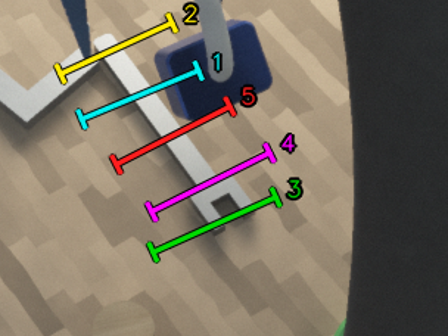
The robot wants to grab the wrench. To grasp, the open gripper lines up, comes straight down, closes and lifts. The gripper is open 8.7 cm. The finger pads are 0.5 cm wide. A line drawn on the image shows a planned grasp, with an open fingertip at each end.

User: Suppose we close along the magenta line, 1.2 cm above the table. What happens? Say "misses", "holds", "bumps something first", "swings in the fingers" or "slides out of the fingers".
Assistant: misses
